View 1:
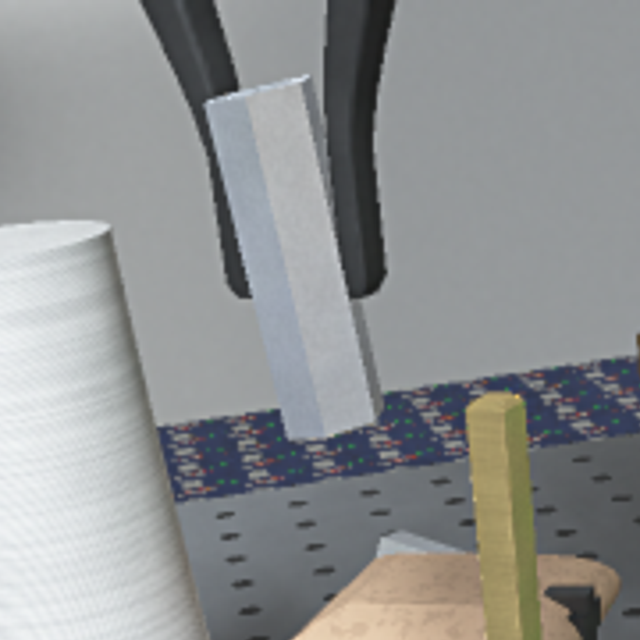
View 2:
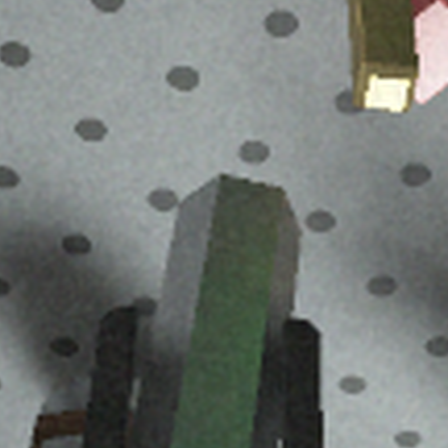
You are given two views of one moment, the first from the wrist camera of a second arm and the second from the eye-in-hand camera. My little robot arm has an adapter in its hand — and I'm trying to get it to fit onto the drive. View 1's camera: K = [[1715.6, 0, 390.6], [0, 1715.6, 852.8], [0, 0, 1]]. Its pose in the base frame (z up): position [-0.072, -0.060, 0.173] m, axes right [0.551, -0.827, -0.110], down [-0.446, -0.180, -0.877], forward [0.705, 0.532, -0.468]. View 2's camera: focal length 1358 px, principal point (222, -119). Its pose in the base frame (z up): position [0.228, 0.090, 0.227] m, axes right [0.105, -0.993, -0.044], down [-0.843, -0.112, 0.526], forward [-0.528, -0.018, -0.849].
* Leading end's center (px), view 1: (336, 424)
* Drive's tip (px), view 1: (494, 397)
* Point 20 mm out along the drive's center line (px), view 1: (482, 248)
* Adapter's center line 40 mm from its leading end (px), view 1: (263, 113)
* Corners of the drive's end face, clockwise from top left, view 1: (469, 401), (488, 391), (519, 393), (501, 402)
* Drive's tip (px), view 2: (386, 93)
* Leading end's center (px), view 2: (241, 214)
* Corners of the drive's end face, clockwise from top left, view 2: (366, 72), (415, 77), (406, 114), (358, 109)
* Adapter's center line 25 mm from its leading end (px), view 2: (209, 407)
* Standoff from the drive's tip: 0.8 mm
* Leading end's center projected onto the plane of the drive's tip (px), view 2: (241, 209)
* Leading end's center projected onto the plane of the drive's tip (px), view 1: (337, 430)

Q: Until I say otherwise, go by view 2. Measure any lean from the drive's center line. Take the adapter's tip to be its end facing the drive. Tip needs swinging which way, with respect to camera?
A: Away from the camera.

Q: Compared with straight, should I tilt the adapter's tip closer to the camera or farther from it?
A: Farther from the camera.

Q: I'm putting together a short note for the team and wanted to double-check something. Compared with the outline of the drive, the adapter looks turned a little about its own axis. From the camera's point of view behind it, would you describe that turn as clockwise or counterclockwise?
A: Clockwise

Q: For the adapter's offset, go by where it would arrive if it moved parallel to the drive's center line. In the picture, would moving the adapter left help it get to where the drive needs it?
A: No

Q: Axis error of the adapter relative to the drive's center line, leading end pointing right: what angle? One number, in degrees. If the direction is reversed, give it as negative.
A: 5

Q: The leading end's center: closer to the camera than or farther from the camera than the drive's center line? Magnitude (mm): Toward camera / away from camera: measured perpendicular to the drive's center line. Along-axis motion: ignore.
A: Farther, 17.1 mm

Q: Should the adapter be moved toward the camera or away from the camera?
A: toward the camera

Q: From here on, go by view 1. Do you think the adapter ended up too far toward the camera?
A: Yes

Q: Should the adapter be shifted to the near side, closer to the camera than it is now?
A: No
